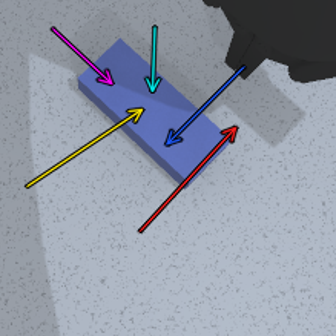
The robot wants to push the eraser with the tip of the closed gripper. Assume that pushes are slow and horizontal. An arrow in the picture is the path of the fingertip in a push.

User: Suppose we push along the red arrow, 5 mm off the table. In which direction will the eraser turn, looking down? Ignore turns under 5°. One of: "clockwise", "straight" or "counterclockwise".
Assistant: counterclockwise
